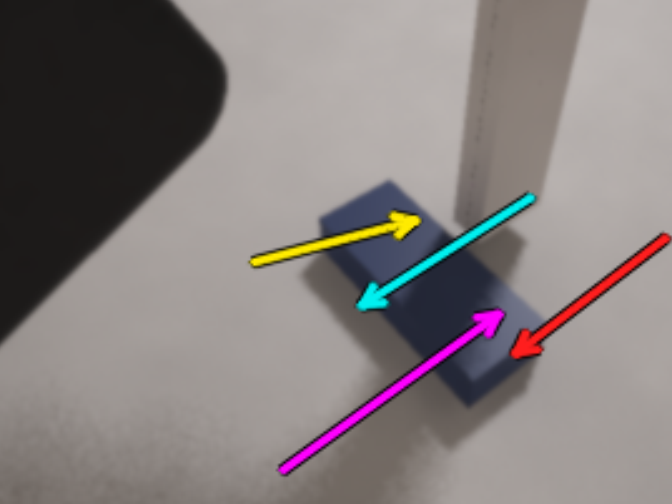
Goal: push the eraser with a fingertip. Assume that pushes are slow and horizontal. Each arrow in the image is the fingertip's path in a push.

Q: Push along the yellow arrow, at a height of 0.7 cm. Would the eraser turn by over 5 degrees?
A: Yes.
